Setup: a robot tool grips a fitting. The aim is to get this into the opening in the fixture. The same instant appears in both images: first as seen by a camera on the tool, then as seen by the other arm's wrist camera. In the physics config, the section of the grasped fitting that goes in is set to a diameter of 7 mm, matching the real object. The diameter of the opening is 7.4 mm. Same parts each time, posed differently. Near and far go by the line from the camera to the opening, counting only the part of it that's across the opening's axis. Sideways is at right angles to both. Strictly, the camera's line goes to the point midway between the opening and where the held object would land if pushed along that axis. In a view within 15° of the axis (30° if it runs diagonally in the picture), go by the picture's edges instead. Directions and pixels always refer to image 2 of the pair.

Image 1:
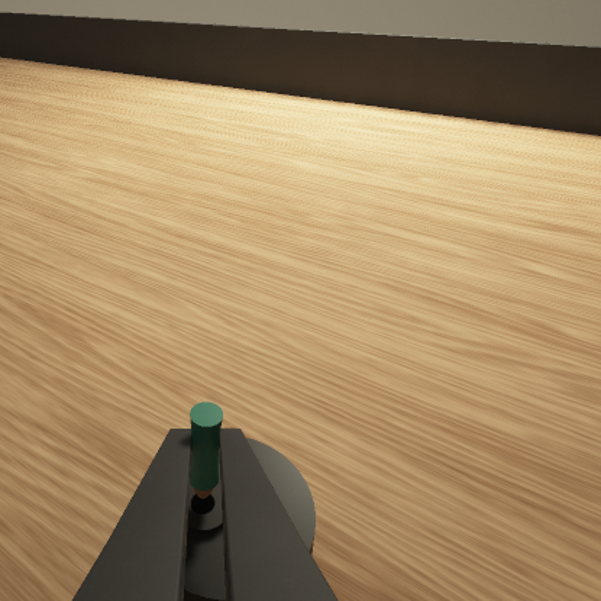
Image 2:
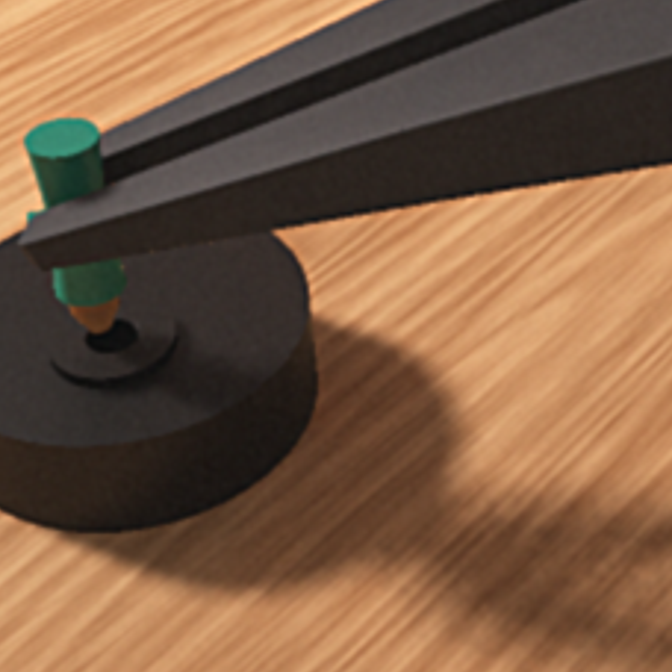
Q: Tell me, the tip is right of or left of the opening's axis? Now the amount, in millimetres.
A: 1.5 mm left

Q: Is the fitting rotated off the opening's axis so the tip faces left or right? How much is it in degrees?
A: 0.0°

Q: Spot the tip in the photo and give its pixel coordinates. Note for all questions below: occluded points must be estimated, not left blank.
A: (99, 325)

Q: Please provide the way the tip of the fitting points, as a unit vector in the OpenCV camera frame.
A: [-0.02, 0.82, 0.57]

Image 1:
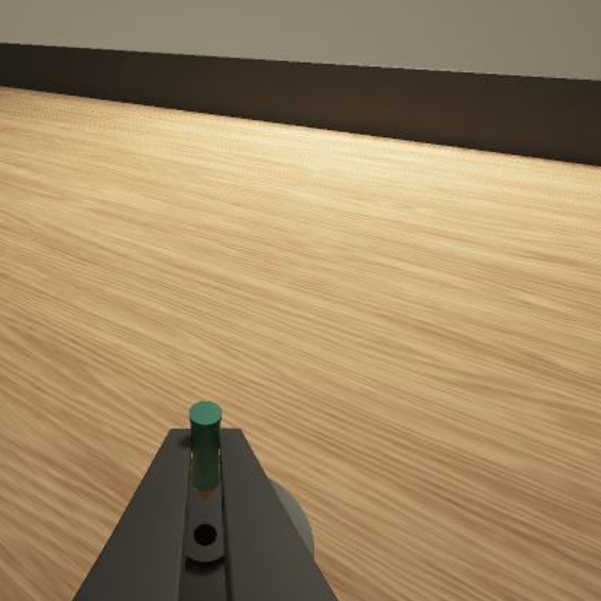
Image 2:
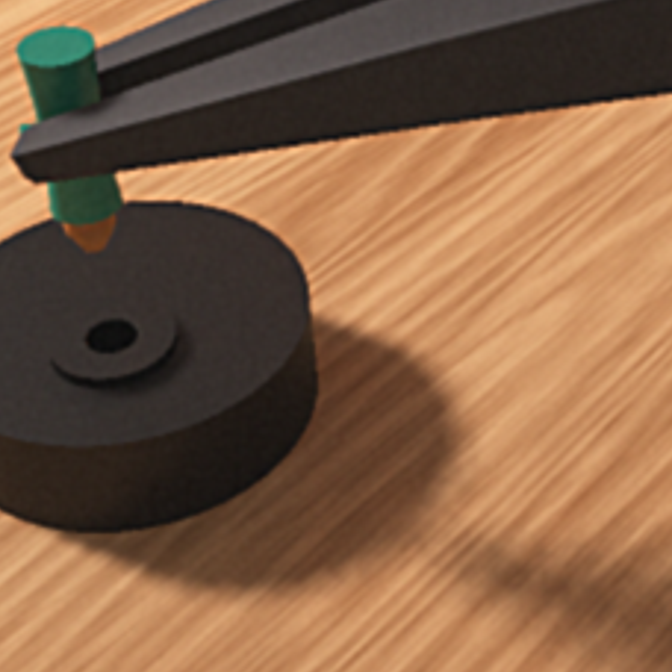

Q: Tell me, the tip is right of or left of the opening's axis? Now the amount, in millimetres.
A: 0.0 mm

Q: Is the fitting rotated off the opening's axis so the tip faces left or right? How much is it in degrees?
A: 0.0°

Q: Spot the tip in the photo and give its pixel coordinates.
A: (94, 245)

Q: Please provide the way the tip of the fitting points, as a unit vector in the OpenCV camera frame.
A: [-0.03, 0.81, 0.59]

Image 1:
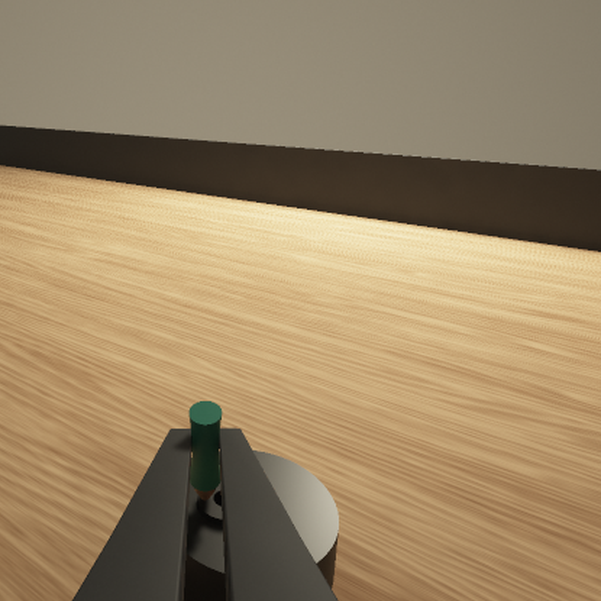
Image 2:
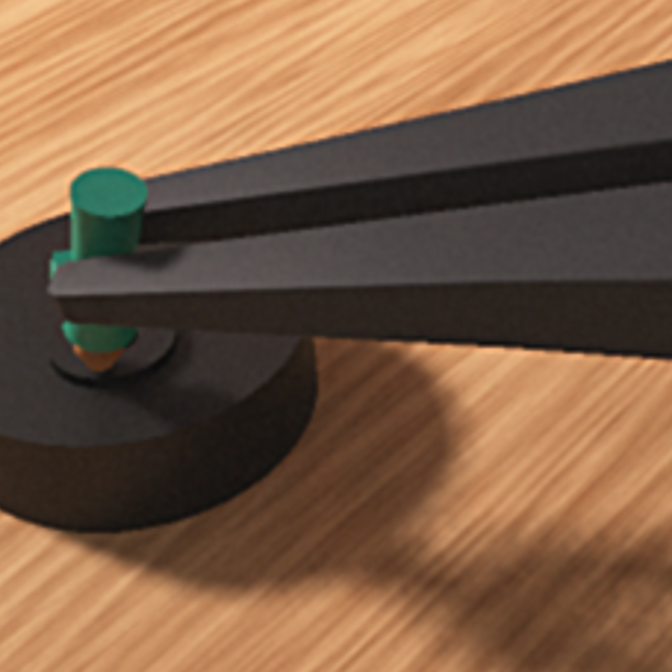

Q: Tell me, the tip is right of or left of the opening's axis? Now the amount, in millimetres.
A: 2.6 mm left

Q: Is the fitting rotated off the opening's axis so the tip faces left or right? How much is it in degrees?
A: 9.7° left

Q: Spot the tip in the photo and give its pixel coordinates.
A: (98, 363)

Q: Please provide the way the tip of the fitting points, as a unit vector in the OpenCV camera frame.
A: [-0.23, 0.75, 0.62]

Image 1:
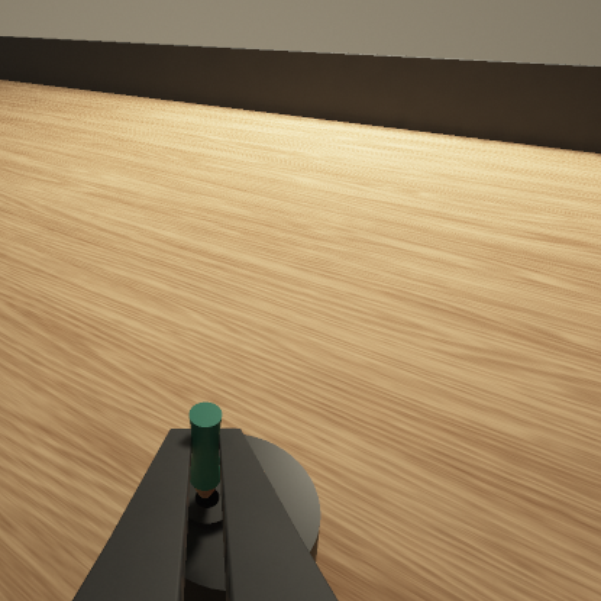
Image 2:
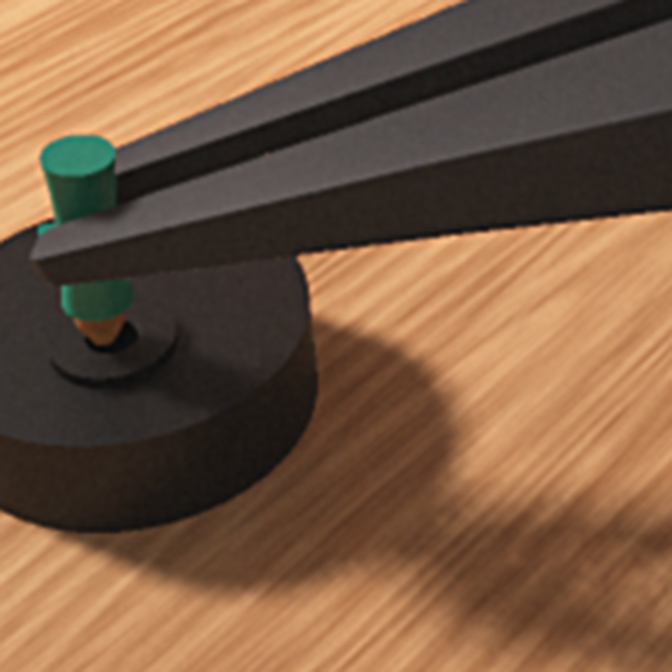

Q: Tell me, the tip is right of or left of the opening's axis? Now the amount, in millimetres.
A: 1.2 mm left

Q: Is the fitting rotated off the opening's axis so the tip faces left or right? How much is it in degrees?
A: 2.3° left

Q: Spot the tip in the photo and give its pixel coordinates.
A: (103, 337)

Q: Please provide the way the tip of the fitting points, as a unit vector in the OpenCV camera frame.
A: [-0.07, 0.81, 0.59]

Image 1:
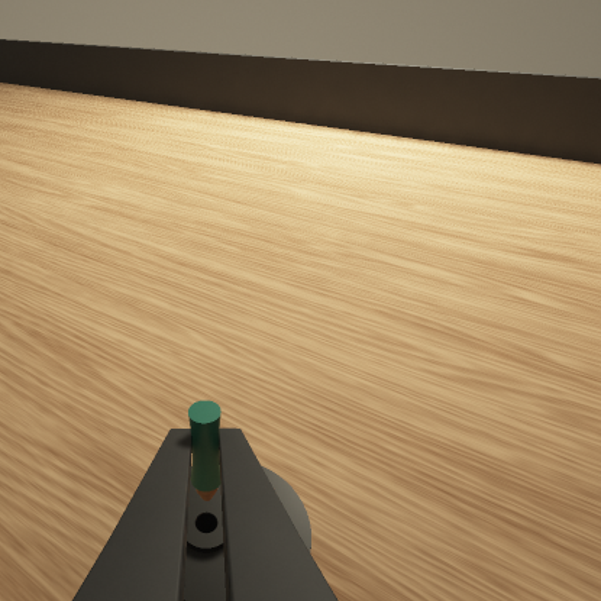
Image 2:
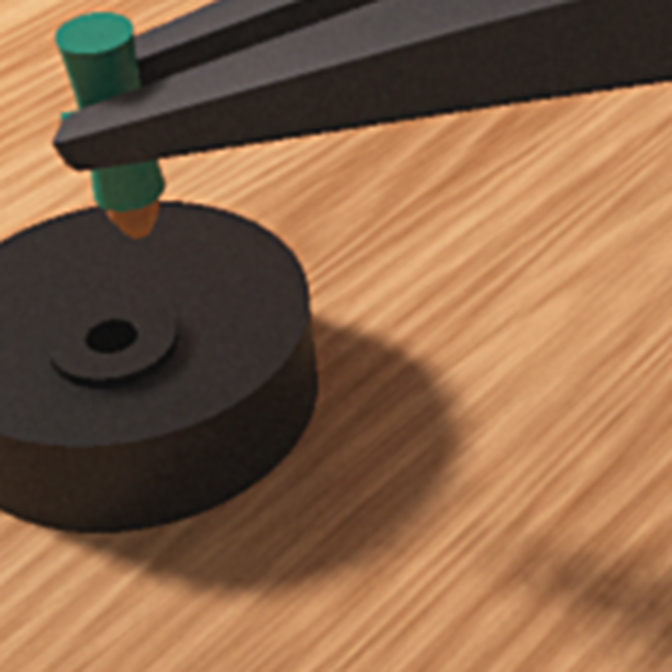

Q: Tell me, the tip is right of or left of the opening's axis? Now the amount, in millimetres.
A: 6.2 mm right

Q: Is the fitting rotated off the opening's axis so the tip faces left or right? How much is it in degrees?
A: 2.2° right

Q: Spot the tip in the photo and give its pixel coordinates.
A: (138, 231)

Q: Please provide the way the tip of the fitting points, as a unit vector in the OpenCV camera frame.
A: [0.00, 0.79, 0.61]

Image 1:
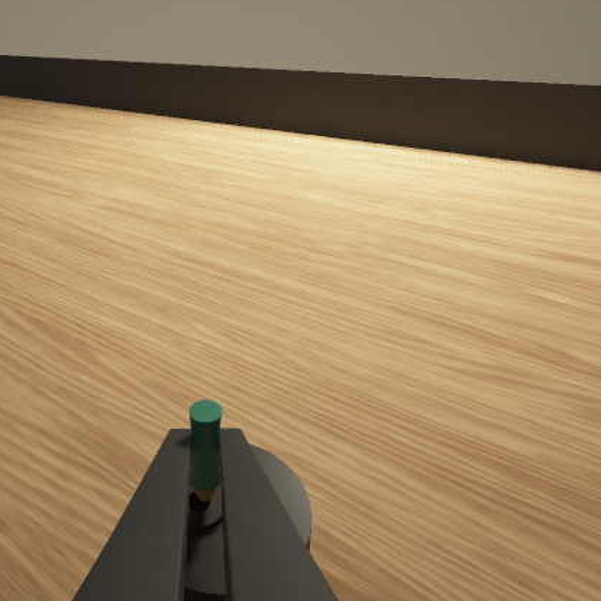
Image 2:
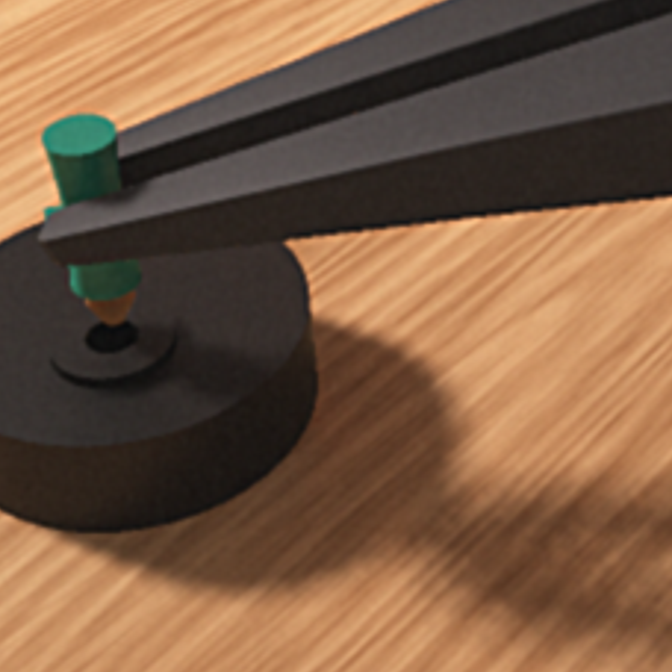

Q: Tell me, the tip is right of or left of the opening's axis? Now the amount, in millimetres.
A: 0.8 mm right

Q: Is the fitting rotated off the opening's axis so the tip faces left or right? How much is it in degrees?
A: 0.0°

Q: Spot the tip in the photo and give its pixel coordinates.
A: (114, 317)

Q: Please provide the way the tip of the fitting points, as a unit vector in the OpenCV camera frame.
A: [-0.03, 0.81, 0.59]
